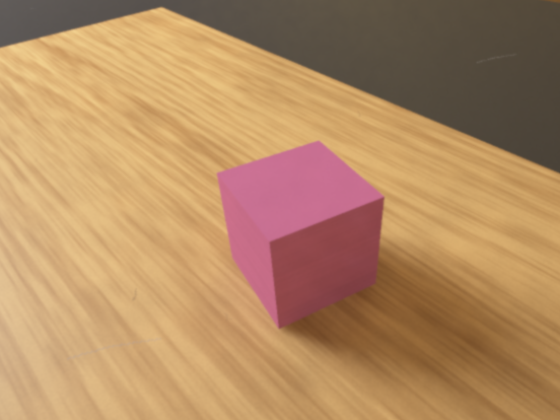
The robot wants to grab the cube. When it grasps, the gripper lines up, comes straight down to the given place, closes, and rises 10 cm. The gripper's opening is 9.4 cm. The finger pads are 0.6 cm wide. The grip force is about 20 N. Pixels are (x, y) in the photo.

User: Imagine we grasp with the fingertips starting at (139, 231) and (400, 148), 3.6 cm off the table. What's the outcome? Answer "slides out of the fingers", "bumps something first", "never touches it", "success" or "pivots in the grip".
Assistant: success
